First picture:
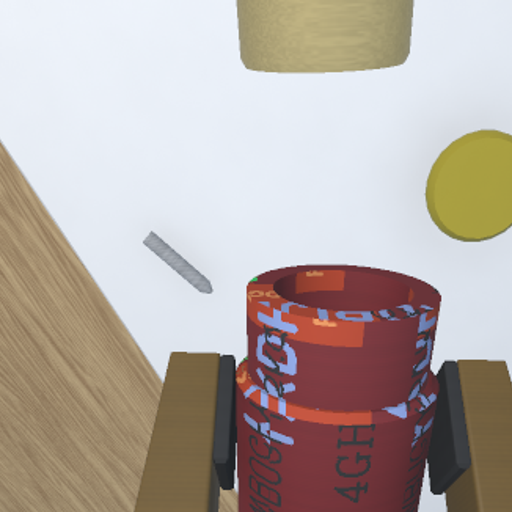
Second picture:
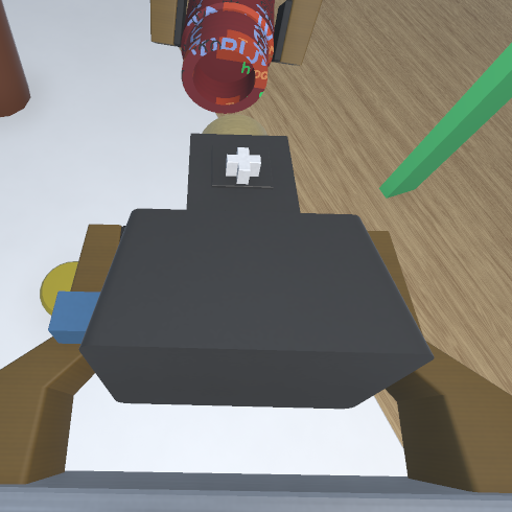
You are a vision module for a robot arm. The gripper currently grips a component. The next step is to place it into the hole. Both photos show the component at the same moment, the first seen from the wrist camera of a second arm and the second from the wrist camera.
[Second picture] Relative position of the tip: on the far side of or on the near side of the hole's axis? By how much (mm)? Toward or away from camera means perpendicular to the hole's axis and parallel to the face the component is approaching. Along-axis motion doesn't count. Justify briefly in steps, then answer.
The second picture: tip at (233, 143), hole at (223, 79)
The first picture: tip at (324, 63), hole at (342, 288)
Let g be the gap along the axis, d the offset away from the second picture's camera, and s the offset to the right in the second picture
s ≈ 3.9 mm
In the second picture it looks 13.9 mm out along the axis: 0.61 g + 0.79 d - 0.02 s = 13.9
In the first picture it looks 22.4 mm out along the axis: 0.96 g + 0.28 d - 0.06 s = 22.4
Solving: g = 23.8 mm, d = -0.7 mm
Answer: Near side, 0.7 mm
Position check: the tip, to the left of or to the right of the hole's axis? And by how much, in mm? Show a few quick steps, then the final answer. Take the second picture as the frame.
Tip at (233, 143), hole at (223, 79)
Gap along the axis ≈ 23.8 mm
Pushed straight in, it lands at (238, 77)
Its miss has a component of 14.2 px right
Scale that way ≈ 3.63 px/mm
Offset = 14.2 / 3.63 = 3.9 mm
Answer: Right, 3.9 mm
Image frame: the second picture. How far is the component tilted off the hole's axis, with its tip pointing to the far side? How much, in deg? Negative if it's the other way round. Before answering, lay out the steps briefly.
If it were straight, the component would be seen about 46° from end-on
It's seen about 39° from end-on
Its rear end leans 46 - 39 = 7° to the near side, so its tip points to the far side
Answer: 7
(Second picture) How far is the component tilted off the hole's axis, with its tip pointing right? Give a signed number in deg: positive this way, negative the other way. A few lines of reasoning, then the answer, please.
Tip at (233, 143)
50 mm back along its center line: (241, 333)
If it were straight, that would be at (217, 343)
The difference has a component of 21.1 px right
At about 5.55 px/mm, that's 21.1 / 5.55 = 3.8 mm
Its rear end leans asin(3.8 / 50) = 4° that way, so its tip points left
Answer: -4
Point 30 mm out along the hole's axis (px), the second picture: (215, 163)
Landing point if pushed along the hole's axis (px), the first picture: (312, 290)
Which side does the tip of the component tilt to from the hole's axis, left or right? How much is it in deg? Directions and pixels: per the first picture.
Right, 3°
